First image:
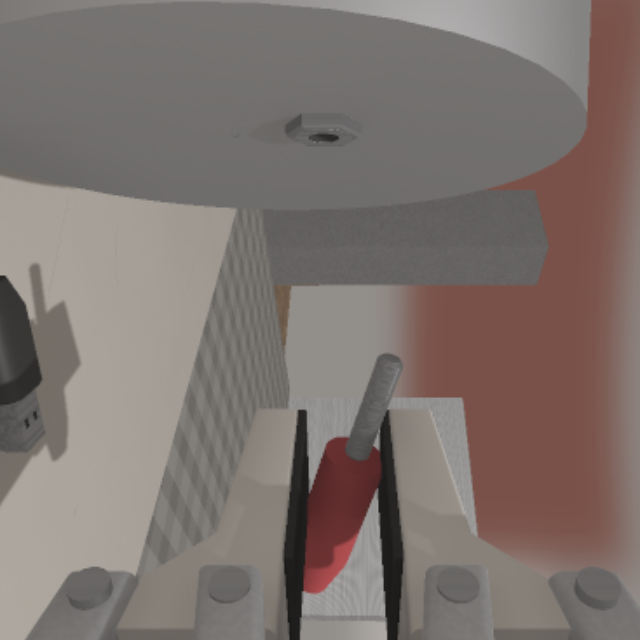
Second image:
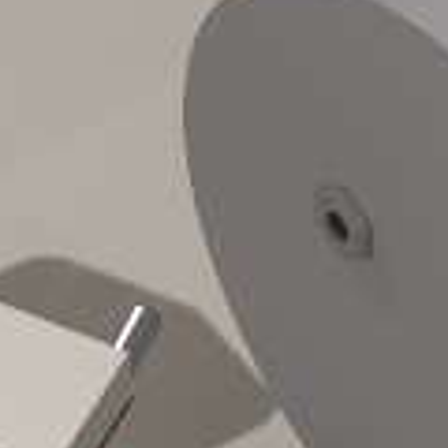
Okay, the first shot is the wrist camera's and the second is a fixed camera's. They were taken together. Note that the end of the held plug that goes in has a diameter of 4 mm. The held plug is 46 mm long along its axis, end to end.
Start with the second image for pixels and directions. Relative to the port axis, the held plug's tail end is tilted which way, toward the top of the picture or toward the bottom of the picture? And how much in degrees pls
Down, 29°
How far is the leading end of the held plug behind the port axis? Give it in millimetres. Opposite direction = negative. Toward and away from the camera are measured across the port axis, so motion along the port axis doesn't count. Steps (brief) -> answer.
The second image: tip at (148, 310), port at (337, 226)
The first image: tip at (391, 358), port at (323, 137)
Let g be the gap along the axis, d the offset away from the second image's camera, and s the offset downward in the second image
s ≈ -2.7 mm
In the second image it looks 22.3 mm out along the axis: 0.9 g + 0.45 d = 22.3
In the first image it looks 9.9 mm across the axis (right is positive): -0.82 d - 0.57 s = 9.9
Solving: g = 29.9 mm, d = -10.2 mm
=> -10.2
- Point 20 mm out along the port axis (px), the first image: (323, 287)
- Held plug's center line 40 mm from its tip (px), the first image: (319, 554)
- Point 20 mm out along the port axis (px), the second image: (202, 307)
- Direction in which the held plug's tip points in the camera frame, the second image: [0.43, -0.83, 0.36]
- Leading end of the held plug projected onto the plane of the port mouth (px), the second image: (360, 186)
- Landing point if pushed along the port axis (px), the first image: (393, 146)
